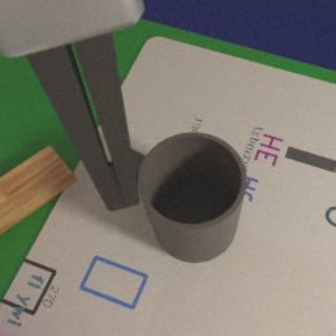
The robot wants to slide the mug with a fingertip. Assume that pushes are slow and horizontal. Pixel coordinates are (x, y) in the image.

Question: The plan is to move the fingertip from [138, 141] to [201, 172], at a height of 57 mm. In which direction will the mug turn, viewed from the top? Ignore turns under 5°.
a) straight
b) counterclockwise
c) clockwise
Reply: c
